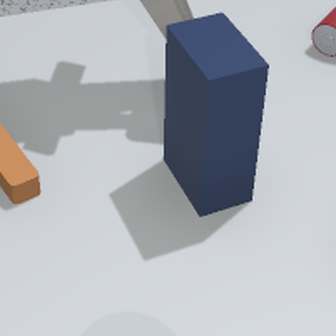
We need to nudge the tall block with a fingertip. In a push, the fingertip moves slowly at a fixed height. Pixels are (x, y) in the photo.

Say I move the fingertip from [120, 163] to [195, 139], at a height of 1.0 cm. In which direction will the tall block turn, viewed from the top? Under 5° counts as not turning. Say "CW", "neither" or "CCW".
CW
